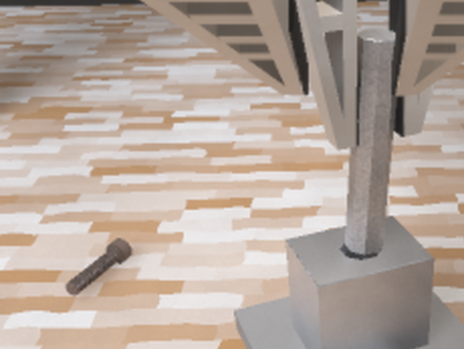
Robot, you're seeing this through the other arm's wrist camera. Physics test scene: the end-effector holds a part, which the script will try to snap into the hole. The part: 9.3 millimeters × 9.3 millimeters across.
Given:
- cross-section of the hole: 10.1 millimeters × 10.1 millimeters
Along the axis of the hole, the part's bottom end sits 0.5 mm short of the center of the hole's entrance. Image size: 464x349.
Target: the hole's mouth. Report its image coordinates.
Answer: (360, 248)
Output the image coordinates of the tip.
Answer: (363, 245)
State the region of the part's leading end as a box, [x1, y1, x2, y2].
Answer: [345, 236, 382, 255]
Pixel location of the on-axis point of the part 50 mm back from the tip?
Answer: (378, 47)
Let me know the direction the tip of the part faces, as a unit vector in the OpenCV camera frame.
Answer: [-0.06, 0.81, 0.59]
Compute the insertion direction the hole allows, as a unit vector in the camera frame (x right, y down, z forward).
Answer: [0.01, 0.80, 0.60]
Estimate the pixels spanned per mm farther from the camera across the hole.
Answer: 2.0
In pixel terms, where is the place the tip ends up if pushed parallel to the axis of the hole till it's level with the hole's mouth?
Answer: (363, 247)
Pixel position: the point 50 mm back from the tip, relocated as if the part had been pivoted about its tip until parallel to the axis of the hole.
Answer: (363, 48)
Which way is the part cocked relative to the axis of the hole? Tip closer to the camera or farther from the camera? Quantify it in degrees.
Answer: Closer, 1°
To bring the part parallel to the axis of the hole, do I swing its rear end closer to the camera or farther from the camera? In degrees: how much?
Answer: Closer, 1°
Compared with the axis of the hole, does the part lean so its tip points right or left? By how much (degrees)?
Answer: Left, 4°
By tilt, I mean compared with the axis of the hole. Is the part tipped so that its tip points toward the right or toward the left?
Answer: Its tip points toward the left.
